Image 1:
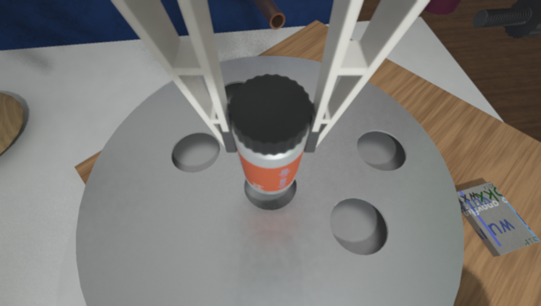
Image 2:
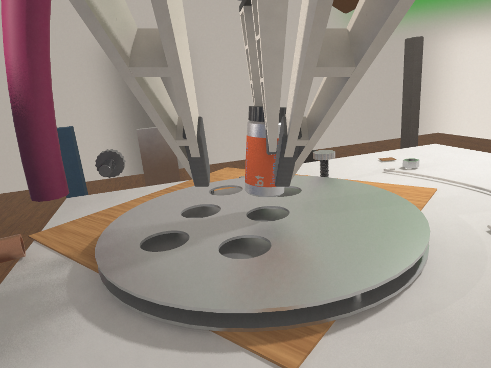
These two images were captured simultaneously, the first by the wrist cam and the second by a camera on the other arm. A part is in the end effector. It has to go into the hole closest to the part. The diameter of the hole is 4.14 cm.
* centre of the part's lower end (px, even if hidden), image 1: (270, 169)
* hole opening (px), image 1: (270, 184)
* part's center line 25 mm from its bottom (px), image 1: (270, 156)
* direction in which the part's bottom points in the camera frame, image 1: [0.00, 0.41, 0.91]
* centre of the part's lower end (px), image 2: (264, 192)
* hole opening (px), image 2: (267, 213)
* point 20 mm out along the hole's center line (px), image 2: (266, 193)
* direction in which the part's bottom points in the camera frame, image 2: [-0.04, 0.97, 0.26]
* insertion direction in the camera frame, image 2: [0.09, 0.96, 0.28]
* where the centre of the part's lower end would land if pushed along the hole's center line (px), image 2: (265, 213)
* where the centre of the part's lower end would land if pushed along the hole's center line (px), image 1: (270, 182)

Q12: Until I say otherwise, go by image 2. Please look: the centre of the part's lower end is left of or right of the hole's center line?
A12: left

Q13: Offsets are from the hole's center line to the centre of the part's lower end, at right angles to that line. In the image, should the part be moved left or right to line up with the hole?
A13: Right

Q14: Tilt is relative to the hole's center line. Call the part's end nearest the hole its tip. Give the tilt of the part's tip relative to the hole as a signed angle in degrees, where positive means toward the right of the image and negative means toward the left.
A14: -7°

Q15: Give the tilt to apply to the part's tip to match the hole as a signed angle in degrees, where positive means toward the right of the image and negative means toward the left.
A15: +7°

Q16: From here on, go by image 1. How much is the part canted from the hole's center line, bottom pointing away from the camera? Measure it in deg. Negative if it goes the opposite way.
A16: 7
